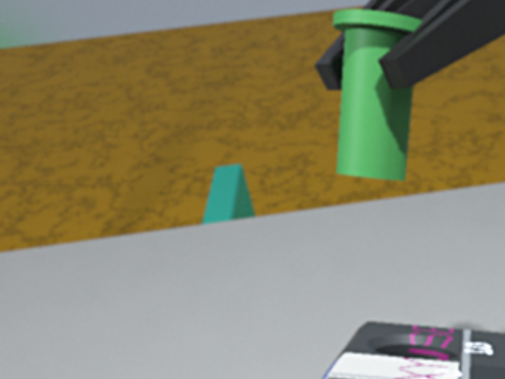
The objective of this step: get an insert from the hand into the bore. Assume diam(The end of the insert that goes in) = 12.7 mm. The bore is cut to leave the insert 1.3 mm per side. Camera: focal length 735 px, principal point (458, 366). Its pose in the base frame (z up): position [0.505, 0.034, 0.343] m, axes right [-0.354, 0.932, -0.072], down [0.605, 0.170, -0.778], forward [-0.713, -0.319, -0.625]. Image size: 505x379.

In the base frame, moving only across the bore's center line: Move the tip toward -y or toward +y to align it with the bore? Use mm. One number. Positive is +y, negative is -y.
14
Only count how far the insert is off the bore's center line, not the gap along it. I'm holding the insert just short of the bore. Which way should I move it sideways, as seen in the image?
Right.
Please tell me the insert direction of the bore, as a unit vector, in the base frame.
[0.43, 0.00, -0.91]
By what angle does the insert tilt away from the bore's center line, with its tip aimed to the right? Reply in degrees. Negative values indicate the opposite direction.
-1.4
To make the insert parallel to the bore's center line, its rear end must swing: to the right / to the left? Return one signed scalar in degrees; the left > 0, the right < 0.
1.4
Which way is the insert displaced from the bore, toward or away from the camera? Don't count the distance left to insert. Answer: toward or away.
away
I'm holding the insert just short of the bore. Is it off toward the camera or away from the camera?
It's off away from the camera.
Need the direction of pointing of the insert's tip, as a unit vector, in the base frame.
[0.43, -0.02, -0.90]
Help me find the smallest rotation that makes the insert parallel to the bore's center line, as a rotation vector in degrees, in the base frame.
[1, 0, 1]
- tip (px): (371, 176)
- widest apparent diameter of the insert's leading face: 69 px
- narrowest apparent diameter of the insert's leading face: 2 px
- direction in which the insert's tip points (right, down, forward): [-0.11, 0.96, 0.26]
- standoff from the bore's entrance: 29 mm
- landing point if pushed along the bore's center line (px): (363, 328)
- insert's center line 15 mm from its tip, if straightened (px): (375, 90)
